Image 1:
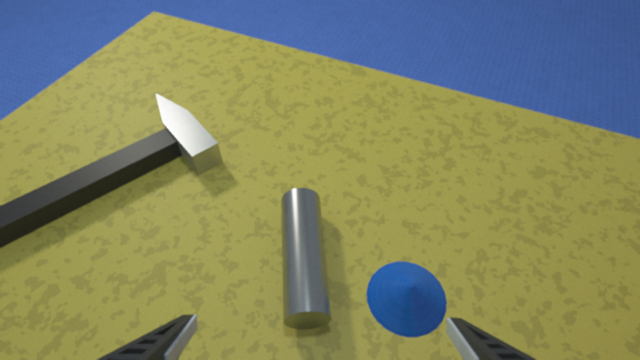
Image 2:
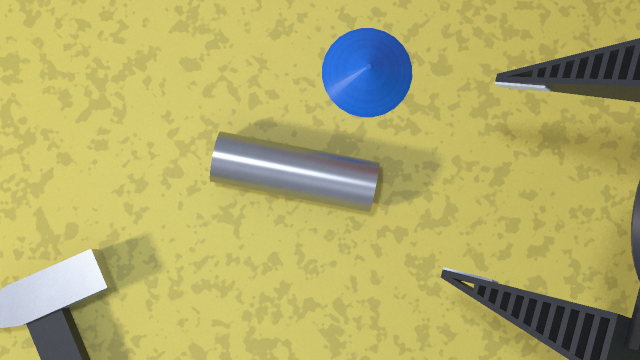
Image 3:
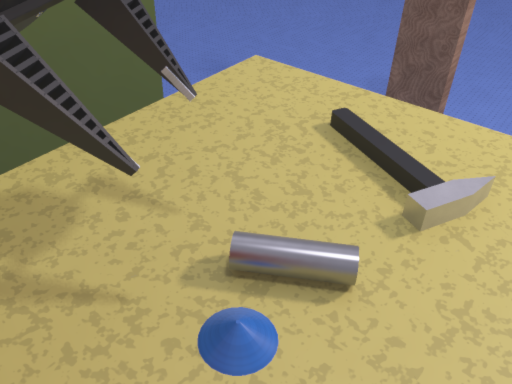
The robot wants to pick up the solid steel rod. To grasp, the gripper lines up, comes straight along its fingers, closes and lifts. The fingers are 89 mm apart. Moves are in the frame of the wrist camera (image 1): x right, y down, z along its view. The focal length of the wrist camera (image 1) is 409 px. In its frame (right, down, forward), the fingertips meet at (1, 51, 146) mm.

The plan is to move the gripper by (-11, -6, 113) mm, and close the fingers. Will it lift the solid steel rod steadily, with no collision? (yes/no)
no

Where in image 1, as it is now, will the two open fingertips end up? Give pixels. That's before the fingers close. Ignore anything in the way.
(234, 250) and (374, 252)
